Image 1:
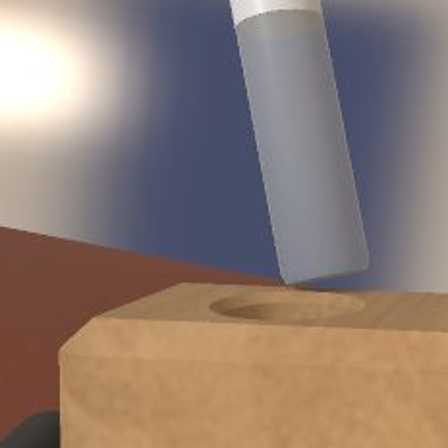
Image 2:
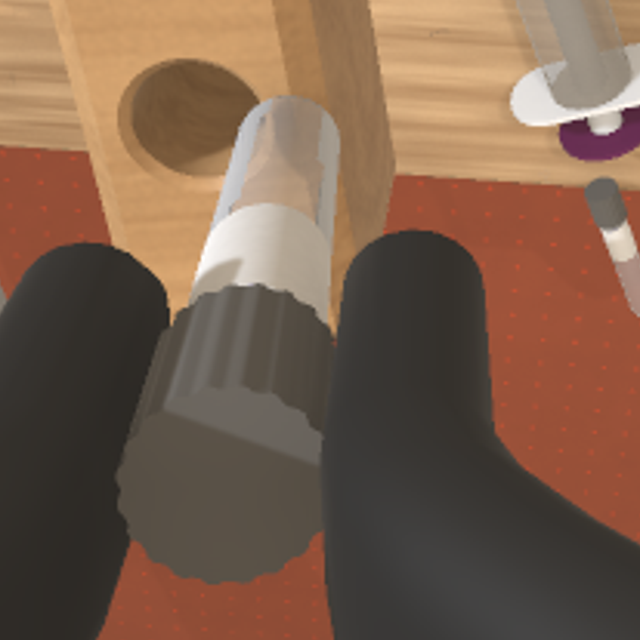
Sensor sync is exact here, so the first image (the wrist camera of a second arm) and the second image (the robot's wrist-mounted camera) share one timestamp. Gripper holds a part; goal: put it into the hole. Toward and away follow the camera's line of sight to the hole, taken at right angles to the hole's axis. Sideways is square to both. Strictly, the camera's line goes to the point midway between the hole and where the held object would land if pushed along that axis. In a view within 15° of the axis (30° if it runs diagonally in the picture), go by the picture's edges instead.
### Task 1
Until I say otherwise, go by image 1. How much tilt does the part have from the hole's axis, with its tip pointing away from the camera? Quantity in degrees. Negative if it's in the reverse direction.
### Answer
-13
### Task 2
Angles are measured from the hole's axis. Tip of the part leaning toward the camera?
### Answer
Yes
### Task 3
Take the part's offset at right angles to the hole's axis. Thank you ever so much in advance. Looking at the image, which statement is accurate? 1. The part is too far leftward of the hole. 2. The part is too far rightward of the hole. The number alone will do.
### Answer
2
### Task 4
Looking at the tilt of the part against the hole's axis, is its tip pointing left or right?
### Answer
Right
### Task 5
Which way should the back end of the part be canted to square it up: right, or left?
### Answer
It should be canted right.
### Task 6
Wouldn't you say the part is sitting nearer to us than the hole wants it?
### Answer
No
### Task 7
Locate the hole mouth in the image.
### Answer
[288, 304]
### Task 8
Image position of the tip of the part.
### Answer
[327, 277]
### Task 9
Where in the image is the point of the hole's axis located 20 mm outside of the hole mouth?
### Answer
[290, 68]
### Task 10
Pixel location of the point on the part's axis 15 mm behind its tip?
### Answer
[298, 122]
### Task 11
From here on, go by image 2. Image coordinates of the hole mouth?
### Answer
[195, 126]
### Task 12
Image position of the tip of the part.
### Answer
[289, 140]
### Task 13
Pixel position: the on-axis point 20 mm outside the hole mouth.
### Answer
[127, 285]
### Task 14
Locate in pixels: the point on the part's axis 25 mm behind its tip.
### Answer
[266, 266]
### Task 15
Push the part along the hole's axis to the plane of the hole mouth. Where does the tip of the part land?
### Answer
[291, 132]
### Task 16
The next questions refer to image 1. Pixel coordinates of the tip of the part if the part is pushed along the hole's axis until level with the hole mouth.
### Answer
[327, 289]
